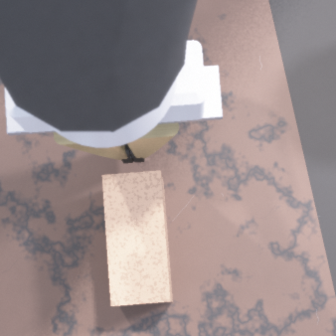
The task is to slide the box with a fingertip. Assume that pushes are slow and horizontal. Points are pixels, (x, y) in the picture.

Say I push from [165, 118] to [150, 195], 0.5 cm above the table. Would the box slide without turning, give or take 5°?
Yes

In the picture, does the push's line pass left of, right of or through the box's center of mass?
Through it

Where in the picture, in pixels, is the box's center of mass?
[138, 241]

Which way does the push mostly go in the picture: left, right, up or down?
down
